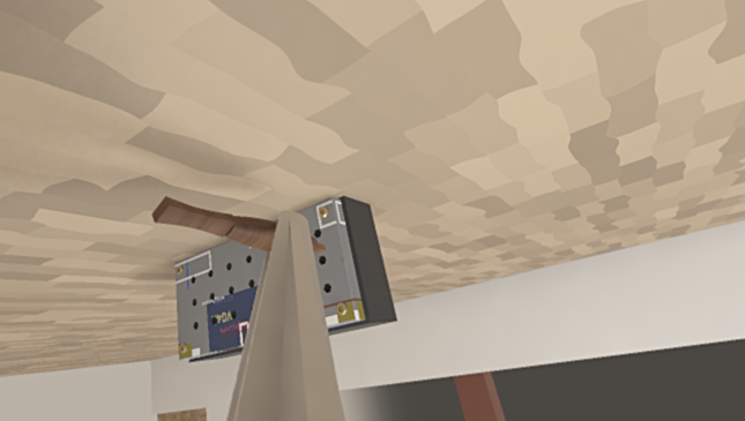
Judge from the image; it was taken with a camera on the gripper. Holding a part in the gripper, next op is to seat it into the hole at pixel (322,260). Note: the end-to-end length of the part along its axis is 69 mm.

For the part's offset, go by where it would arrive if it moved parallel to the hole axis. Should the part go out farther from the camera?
Yes
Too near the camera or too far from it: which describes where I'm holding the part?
Too near the camera.
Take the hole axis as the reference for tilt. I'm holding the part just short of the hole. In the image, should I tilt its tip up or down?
Up
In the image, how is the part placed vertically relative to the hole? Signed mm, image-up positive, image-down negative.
+4.2 mm
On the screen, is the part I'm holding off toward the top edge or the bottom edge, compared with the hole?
top
